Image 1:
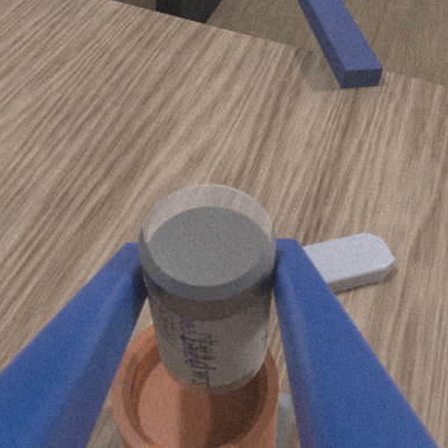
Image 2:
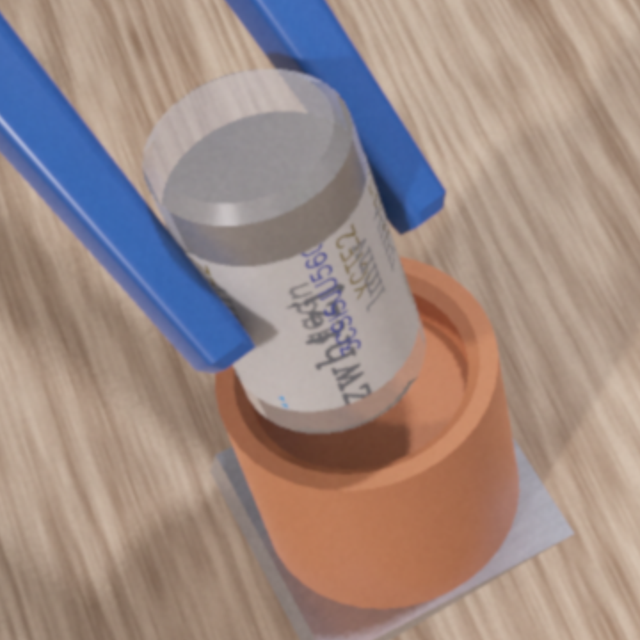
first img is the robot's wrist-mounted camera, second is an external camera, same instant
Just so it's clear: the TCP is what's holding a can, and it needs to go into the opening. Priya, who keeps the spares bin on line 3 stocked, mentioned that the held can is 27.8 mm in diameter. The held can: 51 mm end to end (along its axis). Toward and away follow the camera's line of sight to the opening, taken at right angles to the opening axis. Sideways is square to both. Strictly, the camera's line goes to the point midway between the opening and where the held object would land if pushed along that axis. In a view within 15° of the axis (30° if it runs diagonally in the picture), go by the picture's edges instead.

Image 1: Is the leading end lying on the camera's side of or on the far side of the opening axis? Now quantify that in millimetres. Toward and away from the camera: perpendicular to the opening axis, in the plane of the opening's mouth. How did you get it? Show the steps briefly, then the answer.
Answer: Image 1: leading end at (213, 344), opening at (195, 383)
Image 2: leading end at (337, 364), opening at (357, 367)
Let g be the gap along the axis, d the offset away from image 1's camera, and s the offset to the right in image 1
s ≈ 5.6 mm
In image 1 it looks 8.7 mm out along the axis: 0.47 g + 0.88 d - 0.03 s = 8.7
In image 2 it looks 1.3 mm out along the axis: 0.55 g - 0.7 d - 0.45 s = 1.3
Solving: g = 11.8 mm, d = 3.8 mm
Answer: far side, 3.8 mm

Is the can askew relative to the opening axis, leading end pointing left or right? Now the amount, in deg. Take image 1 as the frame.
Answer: 0 degrees

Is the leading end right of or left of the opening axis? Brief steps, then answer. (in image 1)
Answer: Leading end at (213, 344), opening at (195, 383)
Gap along the axis ≈ 11.7 mm
Pushed straight in, it lands at (214, 367)
Its miss has a component of 21.2 px right
Scale that way ≈ 3.75 px/mm
Offset = 21.2 / 3.75 = 5.7 mm
Answer: right

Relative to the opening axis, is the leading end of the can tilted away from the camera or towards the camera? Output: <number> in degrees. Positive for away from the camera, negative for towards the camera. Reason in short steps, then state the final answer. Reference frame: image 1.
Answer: Leading end at (213, 344)
50 mm back along its center line: (207, 236)
If it were straight, that would be at (204, 214)
The difference has a component of 20.8 px towards the camera
At about 3.75 px/mm, that's 20.8 / 3.75 = 5.5 mm
Its back end leans asin(5.5 / 50) = 6° that way, so its leading end points away from the camera
Answer: 6
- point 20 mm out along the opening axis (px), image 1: (190, 342)
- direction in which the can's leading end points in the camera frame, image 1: [-0.01, 0.67, 0.74]
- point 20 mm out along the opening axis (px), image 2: (337, 297)
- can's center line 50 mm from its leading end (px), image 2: (246, 141)
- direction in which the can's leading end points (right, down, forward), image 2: [0.06, 0.60, 0.80]
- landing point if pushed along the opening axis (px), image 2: (349, 404)
